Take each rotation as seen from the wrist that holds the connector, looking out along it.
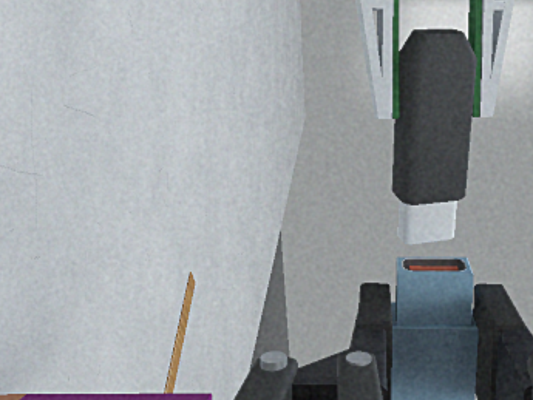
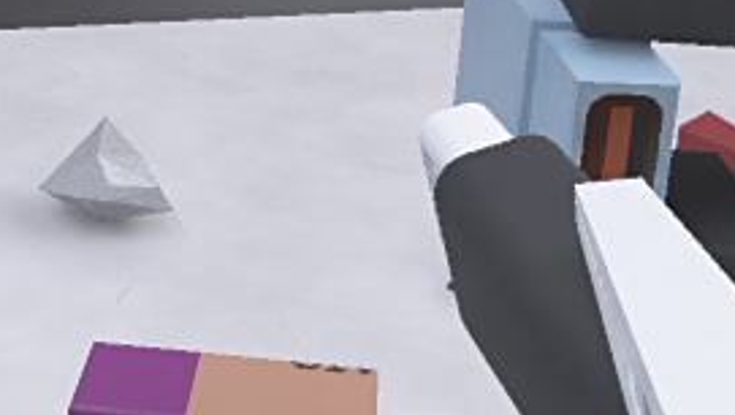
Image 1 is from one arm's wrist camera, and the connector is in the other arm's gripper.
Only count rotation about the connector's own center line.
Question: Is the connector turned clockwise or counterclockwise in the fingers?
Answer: Counterclockwise
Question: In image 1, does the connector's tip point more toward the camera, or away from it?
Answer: Away
